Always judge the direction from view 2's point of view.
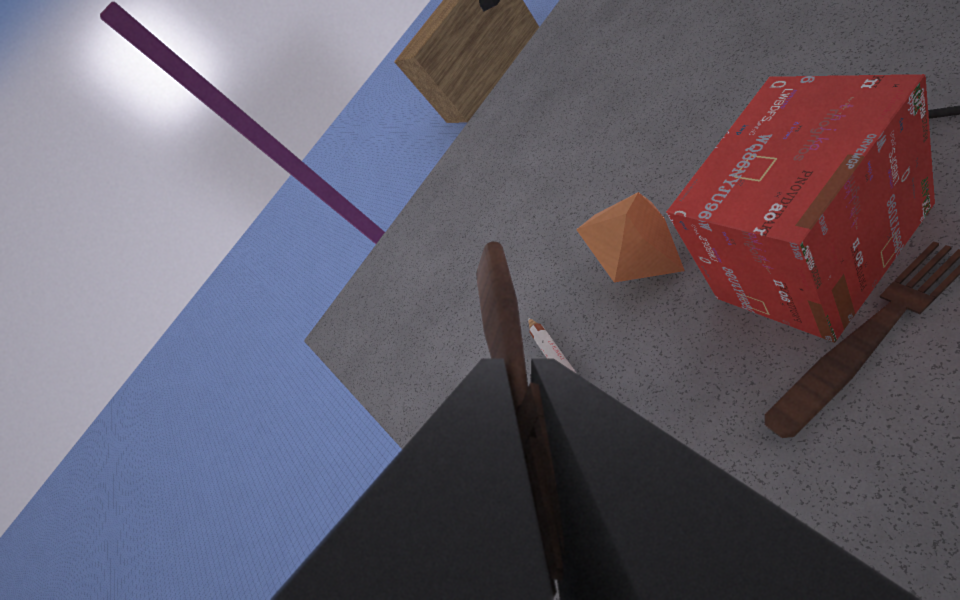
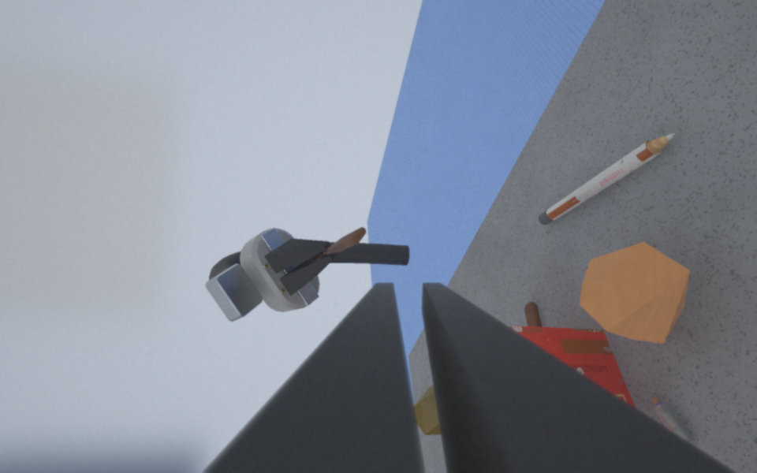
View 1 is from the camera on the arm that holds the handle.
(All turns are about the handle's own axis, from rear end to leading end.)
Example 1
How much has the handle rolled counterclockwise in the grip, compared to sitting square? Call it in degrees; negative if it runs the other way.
16
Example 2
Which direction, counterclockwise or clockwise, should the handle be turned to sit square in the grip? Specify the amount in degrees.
16 degrees clockwise
